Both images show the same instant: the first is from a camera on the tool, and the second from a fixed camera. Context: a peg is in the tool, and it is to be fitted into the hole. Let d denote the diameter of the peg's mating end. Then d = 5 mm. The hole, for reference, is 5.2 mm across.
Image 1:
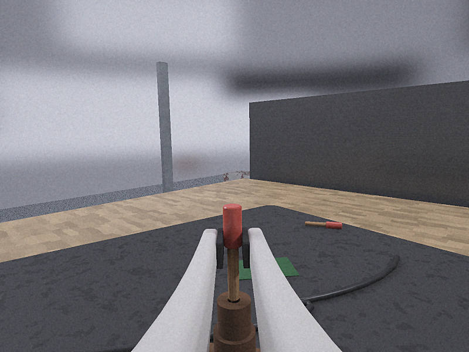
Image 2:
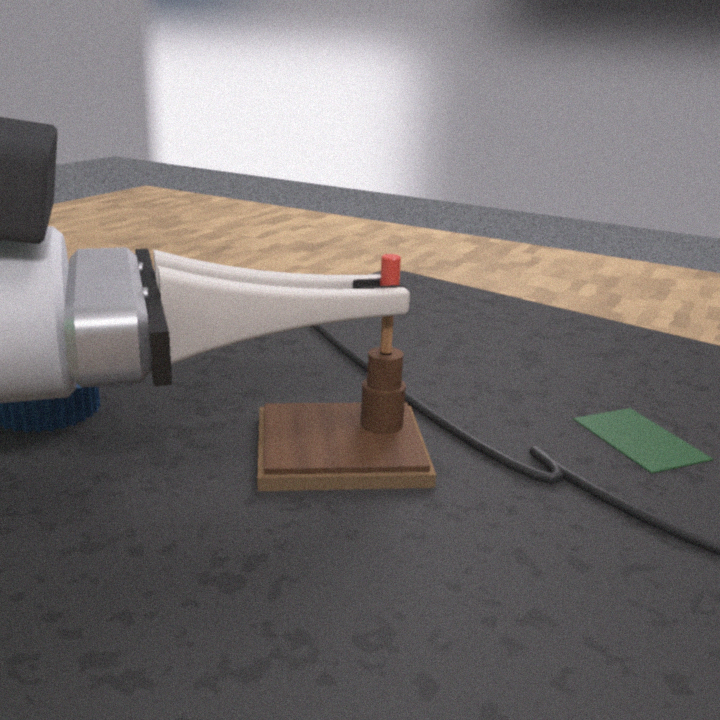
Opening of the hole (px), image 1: (233, 299)
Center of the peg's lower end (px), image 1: (233, 299)
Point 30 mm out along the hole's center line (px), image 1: (232, 235)
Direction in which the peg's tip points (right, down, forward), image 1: [0.02, 0.99, 0.15]
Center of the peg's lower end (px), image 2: (385, 352)
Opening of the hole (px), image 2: (385, 353)
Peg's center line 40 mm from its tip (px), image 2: (390, 263)
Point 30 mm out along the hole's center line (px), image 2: (389, 286)
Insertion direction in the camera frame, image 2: [-0.04, 0.92, 0.38]
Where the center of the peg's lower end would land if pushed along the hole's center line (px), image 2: (385, 353)
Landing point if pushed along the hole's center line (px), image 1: (233, 299)
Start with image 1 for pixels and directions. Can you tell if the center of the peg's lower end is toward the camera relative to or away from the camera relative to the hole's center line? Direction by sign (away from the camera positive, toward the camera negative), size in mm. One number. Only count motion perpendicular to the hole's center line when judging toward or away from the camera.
-0.1
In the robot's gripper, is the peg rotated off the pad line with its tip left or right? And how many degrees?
0°
